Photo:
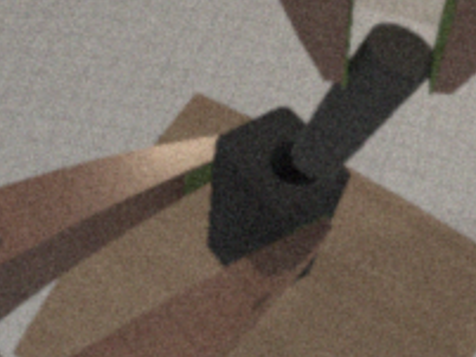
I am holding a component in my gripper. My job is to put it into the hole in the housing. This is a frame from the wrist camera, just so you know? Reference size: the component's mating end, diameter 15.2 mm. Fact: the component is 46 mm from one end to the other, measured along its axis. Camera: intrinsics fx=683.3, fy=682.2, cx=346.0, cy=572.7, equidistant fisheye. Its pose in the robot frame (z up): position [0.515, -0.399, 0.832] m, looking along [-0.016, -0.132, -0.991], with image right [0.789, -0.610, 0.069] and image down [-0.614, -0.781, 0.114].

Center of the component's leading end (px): (316, 157)
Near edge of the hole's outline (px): (290, 184)
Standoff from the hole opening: 15.7 mm
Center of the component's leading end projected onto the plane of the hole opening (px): (306, 188)
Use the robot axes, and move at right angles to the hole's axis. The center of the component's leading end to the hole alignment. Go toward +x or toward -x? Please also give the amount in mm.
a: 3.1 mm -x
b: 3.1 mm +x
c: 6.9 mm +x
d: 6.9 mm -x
b
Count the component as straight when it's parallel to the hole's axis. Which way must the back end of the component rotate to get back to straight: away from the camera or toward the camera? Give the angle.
Toward the camera, 4°
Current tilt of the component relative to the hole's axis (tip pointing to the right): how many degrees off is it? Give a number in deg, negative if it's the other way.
-12
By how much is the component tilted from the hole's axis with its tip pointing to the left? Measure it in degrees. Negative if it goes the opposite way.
12
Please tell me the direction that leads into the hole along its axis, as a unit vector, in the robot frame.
[-0.19, 0.00, -0.98]
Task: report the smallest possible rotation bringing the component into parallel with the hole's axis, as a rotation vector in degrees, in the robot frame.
[-7, -10, 1]
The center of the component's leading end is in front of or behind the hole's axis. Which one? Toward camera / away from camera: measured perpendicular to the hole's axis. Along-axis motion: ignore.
In front
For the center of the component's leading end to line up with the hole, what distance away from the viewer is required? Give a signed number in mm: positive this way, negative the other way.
7.7
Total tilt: 12 degrees
